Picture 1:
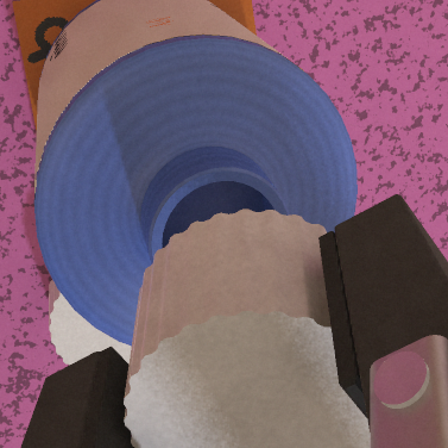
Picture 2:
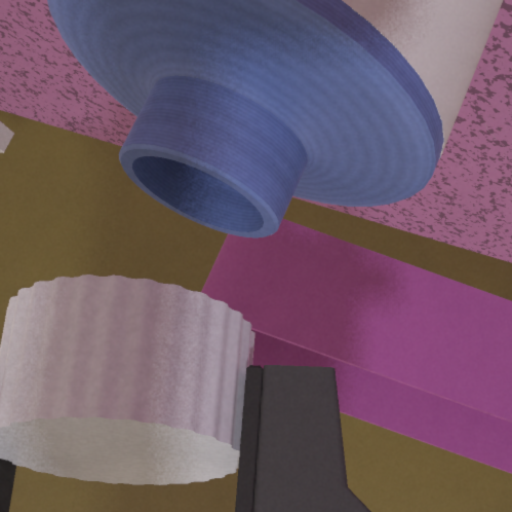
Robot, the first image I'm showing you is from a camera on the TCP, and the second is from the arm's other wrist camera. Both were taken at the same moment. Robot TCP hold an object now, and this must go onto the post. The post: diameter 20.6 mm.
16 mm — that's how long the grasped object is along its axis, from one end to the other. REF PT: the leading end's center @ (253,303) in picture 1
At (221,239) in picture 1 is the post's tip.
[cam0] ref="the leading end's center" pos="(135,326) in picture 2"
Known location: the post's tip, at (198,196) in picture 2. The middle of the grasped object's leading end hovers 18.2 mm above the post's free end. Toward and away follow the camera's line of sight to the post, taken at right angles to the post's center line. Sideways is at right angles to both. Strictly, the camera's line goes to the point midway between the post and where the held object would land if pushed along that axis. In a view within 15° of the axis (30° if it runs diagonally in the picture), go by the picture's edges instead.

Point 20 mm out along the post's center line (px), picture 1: (256,309)
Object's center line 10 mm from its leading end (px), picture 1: (255,370)
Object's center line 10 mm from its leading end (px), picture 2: (125,407)
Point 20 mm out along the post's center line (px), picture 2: (129,341)
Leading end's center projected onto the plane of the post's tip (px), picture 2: (198,195)
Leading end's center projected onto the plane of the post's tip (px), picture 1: (223,241)
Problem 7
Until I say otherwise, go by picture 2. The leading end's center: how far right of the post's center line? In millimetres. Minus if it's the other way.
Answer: 0
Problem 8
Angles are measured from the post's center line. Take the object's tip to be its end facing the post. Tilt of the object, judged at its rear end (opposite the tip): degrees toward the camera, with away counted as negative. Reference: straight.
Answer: 11.8°
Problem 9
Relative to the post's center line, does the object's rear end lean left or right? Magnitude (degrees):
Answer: 15.9° right
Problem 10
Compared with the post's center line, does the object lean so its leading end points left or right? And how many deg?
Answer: 15.9° left
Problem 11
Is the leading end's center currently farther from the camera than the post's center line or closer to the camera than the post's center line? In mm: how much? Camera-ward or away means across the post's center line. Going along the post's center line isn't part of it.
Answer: 0 mm
